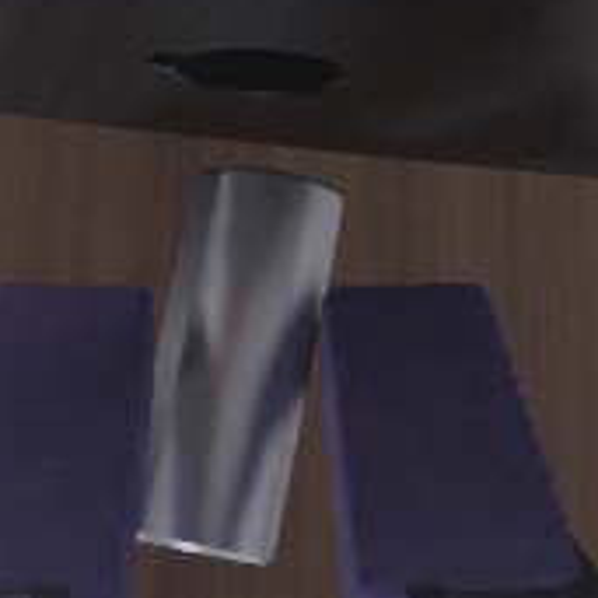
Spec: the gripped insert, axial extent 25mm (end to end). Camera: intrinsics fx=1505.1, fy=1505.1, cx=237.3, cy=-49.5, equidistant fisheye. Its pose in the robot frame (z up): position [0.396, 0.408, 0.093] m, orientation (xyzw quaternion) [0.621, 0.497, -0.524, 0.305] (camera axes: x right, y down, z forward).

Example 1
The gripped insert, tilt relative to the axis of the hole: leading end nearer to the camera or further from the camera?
Further
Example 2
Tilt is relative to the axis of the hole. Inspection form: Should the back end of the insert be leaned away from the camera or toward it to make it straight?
The back end should be leaned 3° away from the camera.
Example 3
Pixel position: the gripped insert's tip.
(281, 184)
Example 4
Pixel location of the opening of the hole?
(259, 73)
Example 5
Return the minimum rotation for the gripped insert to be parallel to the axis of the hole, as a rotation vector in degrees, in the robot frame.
[0, 9, 0]
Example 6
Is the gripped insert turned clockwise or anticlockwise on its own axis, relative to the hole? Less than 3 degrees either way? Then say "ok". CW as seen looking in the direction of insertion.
Anticlockwise
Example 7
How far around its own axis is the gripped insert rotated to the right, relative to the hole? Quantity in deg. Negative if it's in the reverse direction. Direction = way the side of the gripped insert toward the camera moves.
-17
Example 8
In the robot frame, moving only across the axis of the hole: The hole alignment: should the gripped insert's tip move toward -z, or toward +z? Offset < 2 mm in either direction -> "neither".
+z
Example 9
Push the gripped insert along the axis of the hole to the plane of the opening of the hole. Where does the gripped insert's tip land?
(283, 135)
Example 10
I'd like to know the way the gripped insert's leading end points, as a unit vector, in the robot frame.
[-0.99, 0.01, -0.16]
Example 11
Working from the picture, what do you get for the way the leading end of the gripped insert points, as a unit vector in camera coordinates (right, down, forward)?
[0.20, -0.91, 0.38]
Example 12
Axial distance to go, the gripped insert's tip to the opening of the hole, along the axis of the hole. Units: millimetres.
3.4 mm
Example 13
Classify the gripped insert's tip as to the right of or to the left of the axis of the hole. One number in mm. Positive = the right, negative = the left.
1.7
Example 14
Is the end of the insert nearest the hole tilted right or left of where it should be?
right
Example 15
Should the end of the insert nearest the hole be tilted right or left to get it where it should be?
left
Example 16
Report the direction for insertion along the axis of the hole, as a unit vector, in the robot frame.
[-1.00, 0.01, 0.00]
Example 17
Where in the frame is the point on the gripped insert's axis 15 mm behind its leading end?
(237, 400)
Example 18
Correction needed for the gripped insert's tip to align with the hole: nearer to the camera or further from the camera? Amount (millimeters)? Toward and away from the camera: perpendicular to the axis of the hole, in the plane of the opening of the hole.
16.0 mm nearer
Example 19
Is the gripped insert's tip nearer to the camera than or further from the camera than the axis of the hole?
Further
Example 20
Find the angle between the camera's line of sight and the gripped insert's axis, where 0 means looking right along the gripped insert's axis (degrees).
76
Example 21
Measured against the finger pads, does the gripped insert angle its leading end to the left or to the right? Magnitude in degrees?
11 degrees right
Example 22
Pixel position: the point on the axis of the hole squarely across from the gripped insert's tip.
(256, 131)
